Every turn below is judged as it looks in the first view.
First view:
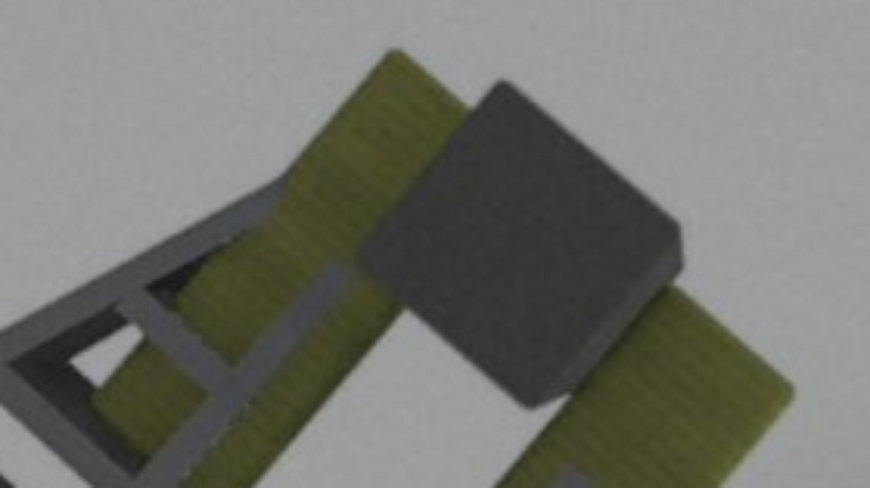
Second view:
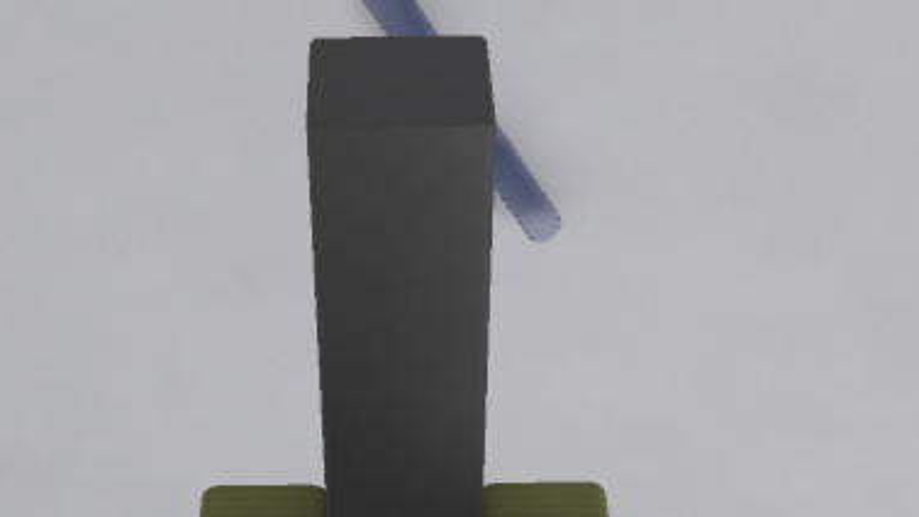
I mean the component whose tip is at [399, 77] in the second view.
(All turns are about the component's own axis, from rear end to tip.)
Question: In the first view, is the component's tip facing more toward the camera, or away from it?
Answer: toward
